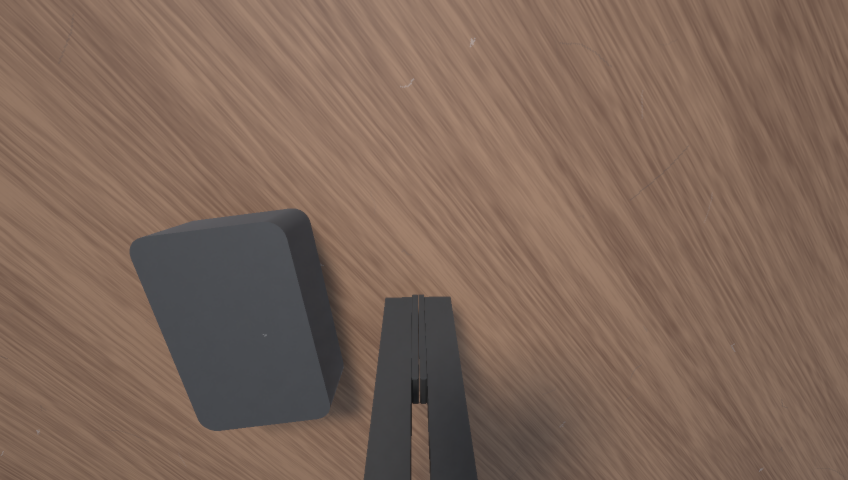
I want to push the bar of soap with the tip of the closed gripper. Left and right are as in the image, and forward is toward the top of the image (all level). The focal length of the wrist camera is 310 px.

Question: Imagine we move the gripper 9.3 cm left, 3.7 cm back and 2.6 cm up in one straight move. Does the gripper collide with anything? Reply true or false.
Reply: true

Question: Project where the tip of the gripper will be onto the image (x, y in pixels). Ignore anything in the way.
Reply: [142, 445]
